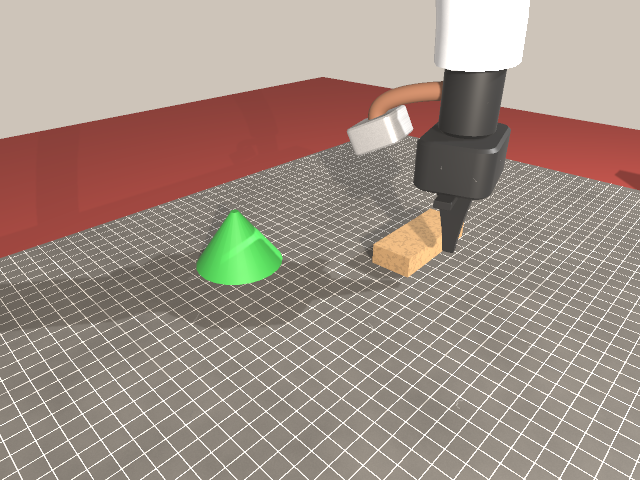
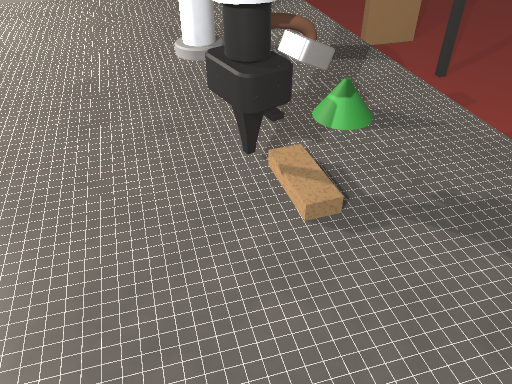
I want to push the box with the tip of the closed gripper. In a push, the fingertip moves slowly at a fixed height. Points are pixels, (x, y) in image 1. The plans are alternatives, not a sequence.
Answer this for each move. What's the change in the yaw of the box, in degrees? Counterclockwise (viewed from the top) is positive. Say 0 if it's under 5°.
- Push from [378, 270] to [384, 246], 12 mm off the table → -11
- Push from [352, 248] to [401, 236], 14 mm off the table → 11
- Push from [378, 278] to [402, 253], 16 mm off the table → 0
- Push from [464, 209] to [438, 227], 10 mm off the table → 0
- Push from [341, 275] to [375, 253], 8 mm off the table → 0
